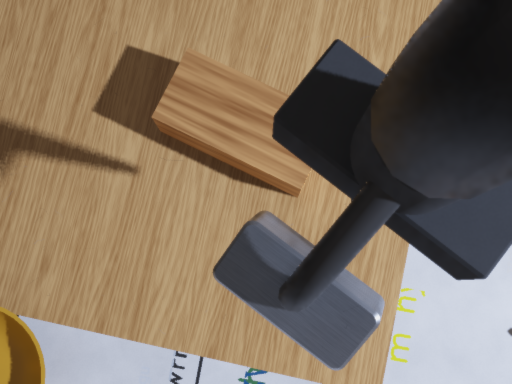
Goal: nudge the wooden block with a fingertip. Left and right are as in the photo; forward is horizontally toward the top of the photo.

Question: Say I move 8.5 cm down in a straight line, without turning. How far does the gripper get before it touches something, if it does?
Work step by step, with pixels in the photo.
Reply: Path of the gripper's tip: (356, 202) to (340, 216)
Height above the table: 13.4 cm to 4.9 cm
Nothing is in the way.
Answer: All the way
